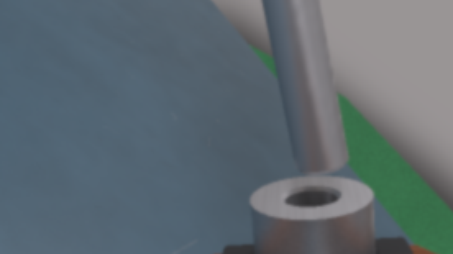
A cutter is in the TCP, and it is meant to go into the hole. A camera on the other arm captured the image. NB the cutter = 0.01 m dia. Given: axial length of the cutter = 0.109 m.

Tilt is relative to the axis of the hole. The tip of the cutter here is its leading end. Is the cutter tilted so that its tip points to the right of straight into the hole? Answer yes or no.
yes

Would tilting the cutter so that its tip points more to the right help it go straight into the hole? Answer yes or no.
no

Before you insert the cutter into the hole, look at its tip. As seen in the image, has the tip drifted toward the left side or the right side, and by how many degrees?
The right side, 7 degrees

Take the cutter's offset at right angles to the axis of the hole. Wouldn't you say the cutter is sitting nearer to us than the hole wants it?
Yes

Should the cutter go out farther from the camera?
Yes

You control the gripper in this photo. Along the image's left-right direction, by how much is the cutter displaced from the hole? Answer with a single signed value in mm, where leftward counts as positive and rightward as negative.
-2.6 mm

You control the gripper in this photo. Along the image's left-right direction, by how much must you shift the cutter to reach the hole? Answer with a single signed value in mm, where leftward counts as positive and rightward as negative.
+2.6 mm

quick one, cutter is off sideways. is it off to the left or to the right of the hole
to the right
